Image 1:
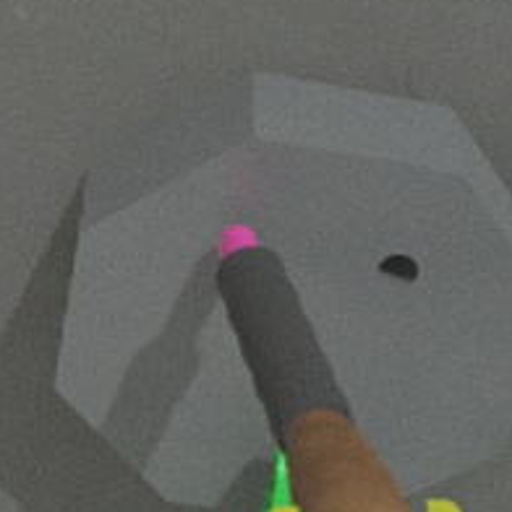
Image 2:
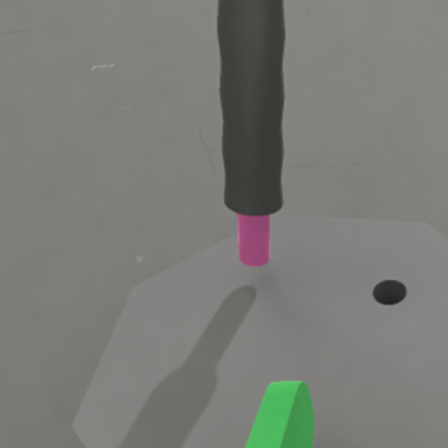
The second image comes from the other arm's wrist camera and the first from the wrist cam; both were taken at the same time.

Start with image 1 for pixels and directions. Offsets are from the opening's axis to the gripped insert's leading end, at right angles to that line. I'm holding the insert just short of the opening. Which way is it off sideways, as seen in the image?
Left.
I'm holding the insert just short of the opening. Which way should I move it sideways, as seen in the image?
Right.
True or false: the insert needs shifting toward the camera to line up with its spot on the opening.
False
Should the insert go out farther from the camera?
Yes
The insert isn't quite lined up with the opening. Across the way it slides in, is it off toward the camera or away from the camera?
toward
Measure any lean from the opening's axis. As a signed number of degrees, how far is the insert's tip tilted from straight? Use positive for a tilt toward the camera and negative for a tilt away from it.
-11°
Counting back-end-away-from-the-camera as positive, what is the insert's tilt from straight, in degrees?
-11 degrees
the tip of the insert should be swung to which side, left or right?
right
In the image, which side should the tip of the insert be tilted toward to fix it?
Right
